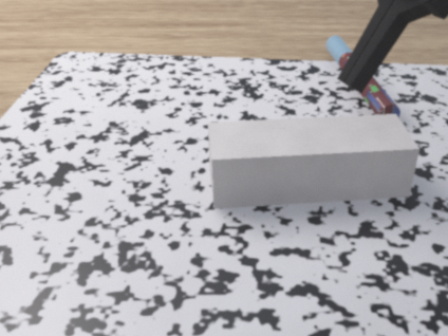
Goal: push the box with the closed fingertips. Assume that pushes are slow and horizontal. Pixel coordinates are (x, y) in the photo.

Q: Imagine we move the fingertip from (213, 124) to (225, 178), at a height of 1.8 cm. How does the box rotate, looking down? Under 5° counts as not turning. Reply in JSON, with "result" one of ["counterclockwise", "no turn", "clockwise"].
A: {"result": "counterclockwise"}
